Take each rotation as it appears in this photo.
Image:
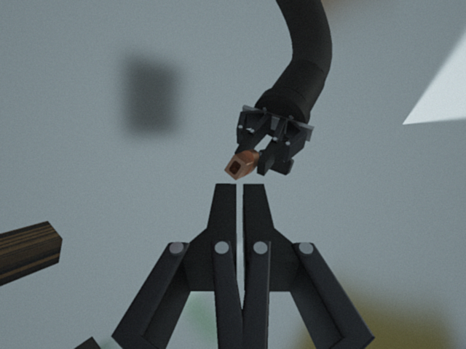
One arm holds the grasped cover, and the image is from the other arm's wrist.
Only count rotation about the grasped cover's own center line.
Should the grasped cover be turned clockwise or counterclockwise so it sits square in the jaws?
counterclockwise
